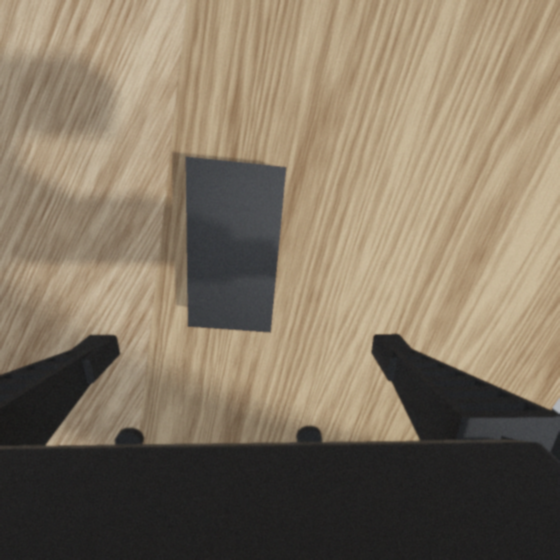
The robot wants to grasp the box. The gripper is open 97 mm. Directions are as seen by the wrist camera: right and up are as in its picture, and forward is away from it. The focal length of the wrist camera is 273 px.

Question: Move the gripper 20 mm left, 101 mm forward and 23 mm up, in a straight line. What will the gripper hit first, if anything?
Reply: The table

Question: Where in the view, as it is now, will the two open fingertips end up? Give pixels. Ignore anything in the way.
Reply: (172, 282) and (300, 282)

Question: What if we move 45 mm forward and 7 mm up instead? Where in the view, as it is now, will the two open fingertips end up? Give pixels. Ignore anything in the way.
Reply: (168, 313) and (344, 312)

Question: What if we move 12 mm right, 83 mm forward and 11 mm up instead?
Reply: (208, 300) and (348, 300)
